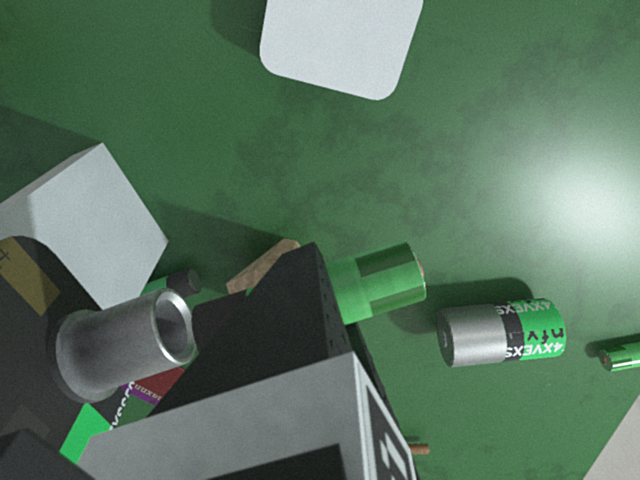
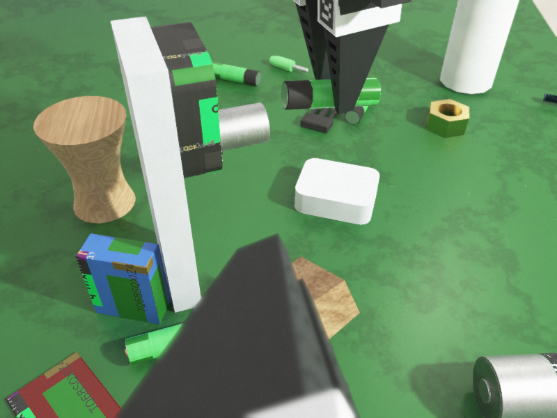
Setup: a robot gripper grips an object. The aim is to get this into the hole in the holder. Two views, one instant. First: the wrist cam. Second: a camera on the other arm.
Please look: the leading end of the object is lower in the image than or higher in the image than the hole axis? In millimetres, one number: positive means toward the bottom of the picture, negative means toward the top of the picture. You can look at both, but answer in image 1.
5
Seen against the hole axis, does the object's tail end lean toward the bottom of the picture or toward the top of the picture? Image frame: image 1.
down
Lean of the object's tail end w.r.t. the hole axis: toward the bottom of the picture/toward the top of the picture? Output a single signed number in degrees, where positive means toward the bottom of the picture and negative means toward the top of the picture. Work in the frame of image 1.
1.5
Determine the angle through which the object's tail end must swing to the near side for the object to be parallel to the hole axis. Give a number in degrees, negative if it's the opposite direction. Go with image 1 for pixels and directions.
7.1
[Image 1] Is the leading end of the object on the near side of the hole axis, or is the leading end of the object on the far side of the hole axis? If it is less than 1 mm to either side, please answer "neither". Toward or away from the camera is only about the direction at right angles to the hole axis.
near side
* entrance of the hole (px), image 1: (176, 324)
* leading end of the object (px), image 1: (203, 335)
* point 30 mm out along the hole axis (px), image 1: (283, 287)
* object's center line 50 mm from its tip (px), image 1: (414, 268)
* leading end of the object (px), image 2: (284, 95)
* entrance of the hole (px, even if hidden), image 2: (264, 122)
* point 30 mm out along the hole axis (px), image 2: (318, 112)
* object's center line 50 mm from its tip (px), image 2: (375, 91)
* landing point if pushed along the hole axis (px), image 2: (262, 99)
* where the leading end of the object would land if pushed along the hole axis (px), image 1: (157, 351)
